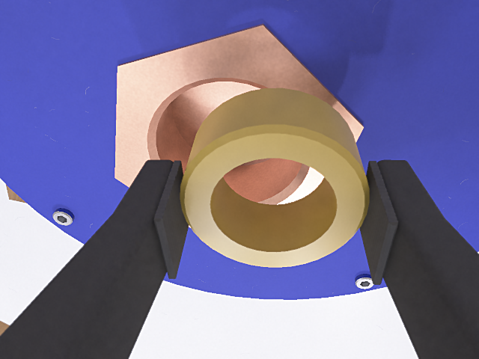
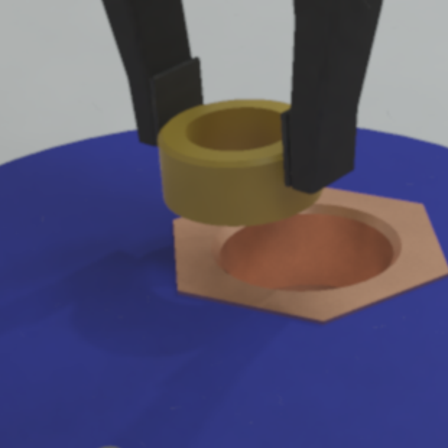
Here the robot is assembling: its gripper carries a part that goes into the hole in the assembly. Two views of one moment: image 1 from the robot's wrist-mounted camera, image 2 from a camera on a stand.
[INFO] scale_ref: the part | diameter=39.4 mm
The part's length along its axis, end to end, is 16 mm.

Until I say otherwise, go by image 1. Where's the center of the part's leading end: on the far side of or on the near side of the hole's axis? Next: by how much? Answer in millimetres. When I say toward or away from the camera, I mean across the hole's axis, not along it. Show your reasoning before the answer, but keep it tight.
Image 1: leading end at (273, 163), hole at (228, 154)
Image 2: leading end at (243, 189), hole at (306, 245)
Let g be the gap along the axis, d the offset away from image 1's camera, and s the offset to the right in image 1
s ≈ 11.8 mm
In image 1 it looks 0.3 mm out along the axis: 0.6 g + 0.8 d - 0.07 s = 0.3
In image 2 it looks 14.0 mm out along the axis: 0.89 g + 0.32 d + 0.33 s = 14.0
Solving: g = 14.9 mm, d = -9.7 mm
Answer: 9.7 mm to the near side
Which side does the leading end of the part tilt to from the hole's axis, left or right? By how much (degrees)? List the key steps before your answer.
Leading end at (273, 163)
10 mm back along its center line: (272, 190)
If it were straight, that would be at (272, 191)
The difference has a component of 0.5 px right
At about 4.52 px/mm, that's 0.5 / 4.52 = 0.1 mm
Its rear end leans asin(0.1 / 10) = 1° that way, so its leading end points left
Answer: 1° left
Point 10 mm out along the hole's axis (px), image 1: (224, 176)
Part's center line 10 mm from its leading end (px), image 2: (240, 152)
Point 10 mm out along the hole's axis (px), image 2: (305, 209)
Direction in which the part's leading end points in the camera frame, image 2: [0.06, 0.89, 0.46]
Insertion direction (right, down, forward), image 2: [0.03, 0.89, 0.45]
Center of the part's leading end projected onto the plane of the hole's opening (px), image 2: (245, 243)
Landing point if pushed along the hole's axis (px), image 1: (273, 130)
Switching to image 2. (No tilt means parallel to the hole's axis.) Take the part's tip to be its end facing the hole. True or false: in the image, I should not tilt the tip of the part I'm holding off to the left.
False
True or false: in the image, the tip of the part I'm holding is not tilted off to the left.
True
